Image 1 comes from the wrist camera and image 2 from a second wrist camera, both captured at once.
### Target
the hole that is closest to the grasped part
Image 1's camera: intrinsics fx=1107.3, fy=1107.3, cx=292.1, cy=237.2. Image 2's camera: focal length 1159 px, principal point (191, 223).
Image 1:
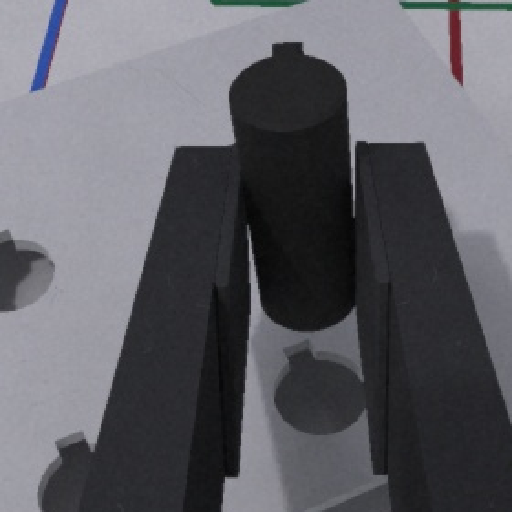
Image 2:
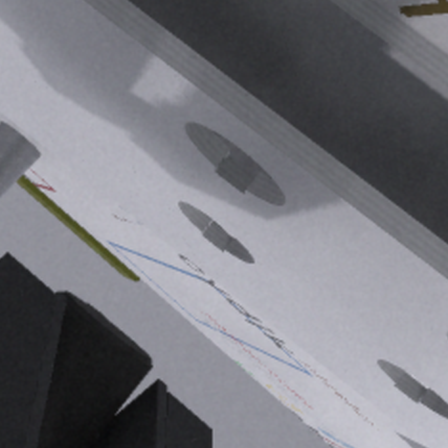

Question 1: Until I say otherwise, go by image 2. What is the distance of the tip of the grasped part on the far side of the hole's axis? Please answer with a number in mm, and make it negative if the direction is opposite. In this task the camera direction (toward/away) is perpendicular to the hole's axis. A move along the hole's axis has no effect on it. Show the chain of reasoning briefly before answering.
Image 2: tip at (109, 325), hole at (234, 164)
Image 1: tip at (309, 295), hole at (320, 392)
Let g be the gap along the axis, d the offset away from image 2's camera, and s the offset to the right in image 2
s ≈ 0.3 mm
In image 2 it looks 20.6 mm out along the axis: 0.97 g + 0.23 d = 20.6
In image 1 it looks 11.9 mm out along the axis: 0.47 g + 0.84 d - 0.27 s = 11.9
Solving: g = 20.6 mm, d = 2.7 mm
Answer: 2.7
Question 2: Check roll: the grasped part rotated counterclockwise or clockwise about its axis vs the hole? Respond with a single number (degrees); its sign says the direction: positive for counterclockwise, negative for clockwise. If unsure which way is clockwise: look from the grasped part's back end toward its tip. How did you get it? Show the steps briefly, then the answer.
Across its tip, its midline runs from (67, 293) to (149, 356)
Matched to the hole, that would run from (67, 291) to (151, 359)
So it's rolled about 23° clockwise
Answer: -23
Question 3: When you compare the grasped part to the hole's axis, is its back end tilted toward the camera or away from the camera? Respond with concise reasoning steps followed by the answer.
If it were straight, the grasped part would be seen about 87° from end-on
It's seen about 94° from end-on
Its back end leans 94 - 87 = 7° away from the camera, so its tip points toward the camera
Answer: away
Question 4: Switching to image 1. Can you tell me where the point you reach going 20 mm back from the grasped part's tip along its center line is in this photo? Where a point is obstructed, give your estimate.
(296, 180)
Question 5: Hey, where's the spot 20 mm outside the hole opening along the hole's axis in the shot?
(318, 314)
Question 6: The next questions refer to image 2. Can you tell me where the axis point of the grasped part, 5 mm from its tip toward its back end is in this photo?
(78, 364)
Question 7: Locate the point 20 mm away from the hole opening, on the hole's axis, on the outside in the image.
(111, 317)
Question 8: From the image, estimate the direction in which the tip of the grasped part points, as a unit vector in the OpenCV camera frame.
[0.62, -0.78, 0.05]
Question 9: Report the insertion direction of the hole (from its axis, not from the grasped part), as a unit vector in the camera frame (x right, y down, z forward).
[0.62, -0.77, 0.17]
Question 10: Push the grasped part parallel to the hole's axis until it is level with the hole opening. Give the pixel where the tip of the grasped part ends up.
(233, 170)
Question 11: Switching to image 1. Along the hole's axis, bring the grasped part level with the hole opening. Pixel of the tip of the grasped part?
(312, 376)
